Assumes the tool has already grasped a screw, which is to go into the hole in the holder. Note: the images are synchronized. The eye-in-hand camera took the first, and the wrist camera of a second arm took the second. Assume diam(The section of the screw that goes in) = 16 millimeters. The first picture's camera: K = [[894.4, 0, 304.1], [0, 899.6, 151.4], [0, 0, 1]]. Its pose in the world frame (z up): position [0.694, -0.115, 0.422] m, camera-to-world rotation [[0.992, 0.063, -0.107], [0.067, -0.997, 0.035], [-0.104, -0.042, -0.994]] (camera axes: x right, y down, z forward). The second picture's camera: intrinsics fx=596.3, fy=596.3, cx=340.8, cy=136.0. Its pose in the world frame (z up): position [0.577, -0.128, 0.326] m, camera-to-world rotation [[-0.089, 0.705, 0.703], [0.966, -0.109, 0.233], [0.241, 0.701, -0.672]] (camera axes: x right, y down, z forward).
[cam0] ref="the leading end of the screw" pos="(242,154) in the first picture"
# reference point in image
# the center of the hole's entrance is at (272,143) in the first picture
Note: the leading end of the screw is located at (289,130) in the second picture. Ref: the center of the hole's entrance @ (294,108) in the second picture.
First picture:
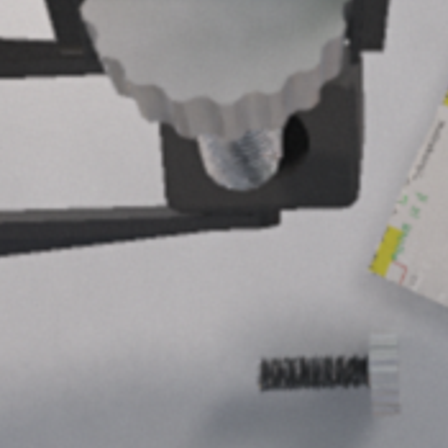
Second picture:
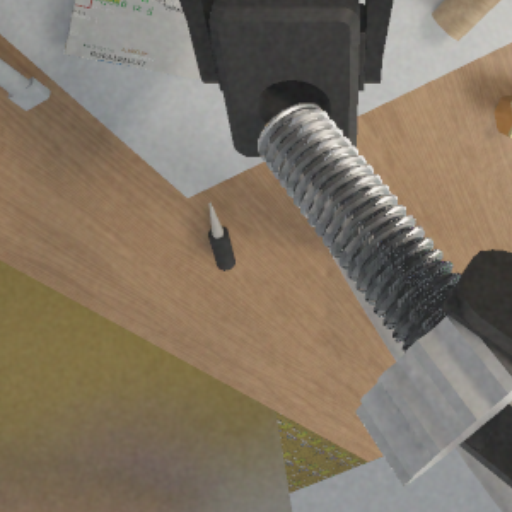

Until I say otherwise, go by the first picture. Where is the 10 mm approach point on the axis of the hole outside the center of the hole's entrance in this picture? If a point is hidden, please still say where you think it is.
(266,152)
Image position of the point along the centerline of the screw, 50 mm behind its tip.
(223,27)
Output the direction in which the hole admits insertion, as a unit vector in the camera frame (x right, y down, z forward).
[0.08, -0.20, 0.98]
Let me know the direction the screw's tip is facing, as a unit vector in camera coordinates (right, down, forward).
[-0.01, 0.39, 0.92]
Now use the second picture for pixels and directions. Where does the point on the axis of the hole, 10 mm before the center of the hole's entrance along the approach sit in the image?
(291,141)
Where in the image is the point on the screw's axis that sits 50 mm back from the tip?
(451,335)
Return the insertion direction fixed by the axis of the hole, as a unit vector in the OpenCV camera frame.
[0.00, -0.73, 0.68]
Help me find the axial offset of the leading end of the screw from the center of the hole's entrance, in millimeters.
11.3 mm
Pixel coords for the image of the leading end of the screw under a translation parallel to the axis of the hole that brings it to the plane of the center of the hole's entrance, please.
(292,92)
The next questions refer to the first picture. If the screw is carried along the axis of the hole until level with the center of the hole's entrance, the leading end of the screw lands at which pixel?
(250,144)
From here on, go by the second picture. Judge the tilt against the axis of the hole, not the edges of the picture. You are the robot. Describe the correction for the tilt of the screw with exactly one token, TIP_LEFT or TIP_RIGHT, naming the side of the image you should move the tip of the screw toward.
TIP_RIGHT
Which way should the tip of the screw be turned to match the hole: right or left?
Right
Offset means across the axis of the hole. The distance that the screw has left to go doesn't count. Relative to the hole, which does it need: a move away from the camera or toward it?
away
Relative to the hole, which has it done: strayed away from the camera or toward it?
toward
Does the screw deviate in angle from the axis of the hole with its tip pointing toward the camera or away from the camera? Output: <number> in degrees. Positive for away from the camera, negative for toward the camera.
-3
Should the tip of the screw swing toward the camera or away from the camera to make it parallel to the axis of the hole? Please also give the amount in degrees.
Away, 3°
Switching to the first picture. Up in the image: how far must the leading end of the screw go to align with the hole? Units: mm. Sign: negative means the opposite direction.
0.3
